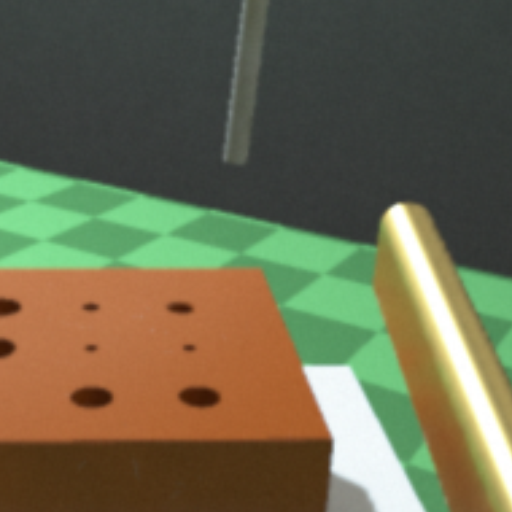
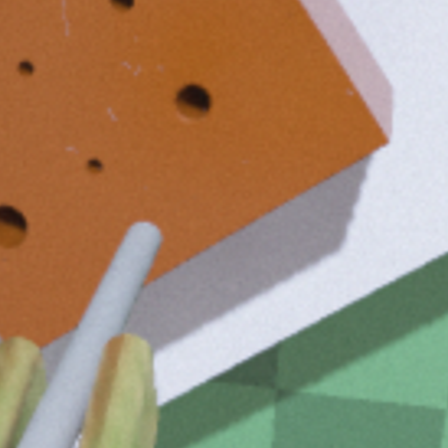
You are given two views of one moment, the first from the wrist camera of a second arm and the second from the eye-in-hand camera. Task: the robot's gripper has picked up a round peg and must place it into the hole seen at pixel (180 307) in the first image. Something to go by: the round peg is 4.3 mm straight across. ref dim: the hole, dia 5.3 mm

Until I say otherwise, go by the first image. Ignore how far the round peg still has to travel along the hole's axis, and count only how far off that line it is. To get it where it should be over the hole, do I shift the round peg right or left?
left
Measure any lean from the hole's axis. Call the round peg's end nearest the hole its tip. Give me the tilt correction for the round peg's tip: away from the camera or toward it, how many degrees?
Away from the camera, 2°
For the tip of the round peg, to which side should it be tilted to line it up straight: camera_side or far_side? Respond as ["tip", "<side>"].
["tip", "far_side"]
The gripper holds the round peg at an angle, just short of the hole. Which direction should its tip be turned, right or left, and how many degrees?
Right, 4 degrees
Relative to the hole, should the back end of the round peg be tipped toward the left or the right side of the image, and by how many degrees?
Toward the left side, 4 degrees
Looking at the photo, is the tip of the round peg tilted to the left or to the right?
To the left.
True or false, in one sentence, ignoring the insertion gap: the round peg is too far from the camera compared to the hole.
False, it is not too far from the camera.
